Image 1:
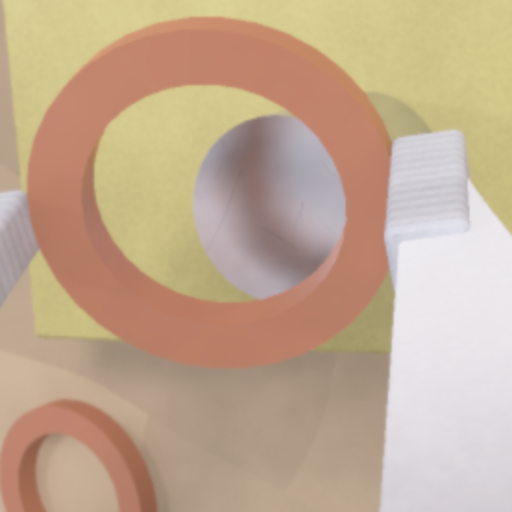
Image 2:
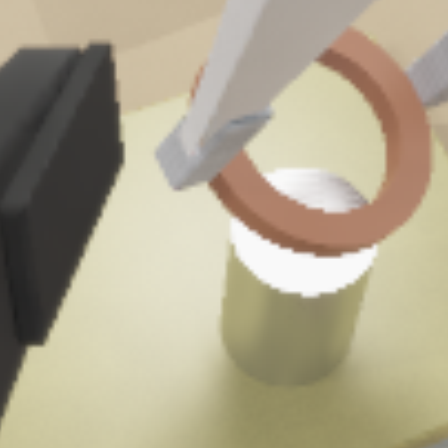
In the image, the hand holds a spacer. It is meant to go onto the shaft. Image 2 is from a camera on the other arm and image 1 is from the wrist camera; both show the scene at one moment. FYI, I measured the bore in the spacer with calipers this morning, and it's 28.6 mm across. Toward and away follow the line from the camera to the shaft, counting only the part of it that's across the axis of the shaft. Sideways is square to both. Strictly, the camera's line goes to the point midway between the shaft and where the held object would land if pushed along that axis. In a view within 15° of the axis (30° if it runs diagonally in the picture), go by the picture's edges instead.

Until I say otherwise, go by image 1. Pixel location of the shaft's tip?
(280, 211)
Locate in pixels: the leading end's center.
(221, 191)
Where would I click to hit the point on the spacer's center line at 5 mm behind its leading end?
(214, 210)
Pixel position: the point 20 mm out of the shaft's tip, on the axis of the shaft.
(211, 243)
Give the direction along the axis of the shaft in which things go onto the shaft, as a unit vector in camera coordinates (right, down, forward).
[0.26, -0.18, 0.95]
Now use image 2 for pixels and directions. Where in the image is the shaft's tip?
(305, 229)
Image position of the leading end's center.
(306, 138)
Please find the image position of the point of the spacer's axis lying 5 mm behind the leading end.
(320, 125)
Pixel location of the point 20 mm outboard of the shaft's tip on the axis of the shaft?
(318, 162)
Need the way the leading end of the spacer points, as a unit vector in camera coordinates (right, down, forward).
[-0.47, 0.37, 0.80]
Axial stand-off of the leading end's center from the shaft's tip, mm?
18.4 mm
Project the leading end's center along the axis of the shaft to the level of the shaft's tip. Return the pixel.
(295, 200)
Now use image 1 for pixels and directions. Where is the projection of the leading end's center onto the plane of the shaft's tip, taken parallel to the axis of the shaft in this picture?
(284, 167)
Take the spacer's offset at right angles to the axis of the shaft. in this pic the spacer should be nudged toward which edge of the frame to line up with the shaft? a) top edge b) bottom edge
b
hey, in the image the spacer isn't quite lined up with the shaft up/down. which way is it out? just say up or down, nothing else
up
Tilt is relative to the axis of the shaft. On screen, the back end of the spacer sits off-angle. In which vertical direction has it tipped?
Down
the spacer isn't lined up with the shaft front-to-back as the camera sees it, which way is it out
forward, toward the camera
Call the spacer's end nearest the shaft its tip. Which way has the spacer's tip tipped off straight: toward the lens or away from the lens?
Away from the lens, by 8°.
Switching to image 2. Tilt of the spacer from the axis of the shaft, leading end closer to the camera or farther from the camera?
Farther
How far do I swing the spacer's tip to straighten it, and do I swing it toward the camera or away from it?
4°, toward the camera
